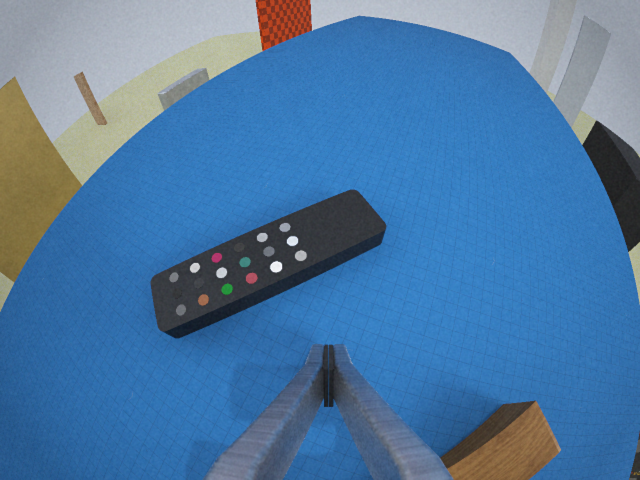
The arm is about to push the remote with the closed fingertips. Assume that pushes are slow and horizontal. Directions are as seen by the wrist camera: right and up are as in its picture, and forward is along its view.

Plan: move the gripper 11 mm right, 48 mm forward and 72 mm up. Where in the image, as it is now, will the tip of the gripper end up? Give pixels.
(343, 228)

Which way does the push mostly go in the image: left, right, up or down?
up

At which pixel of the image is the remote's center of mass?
(265, 261)

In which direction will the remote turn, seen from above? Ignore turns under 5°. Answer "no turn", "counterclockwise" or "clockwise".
counterclockwise
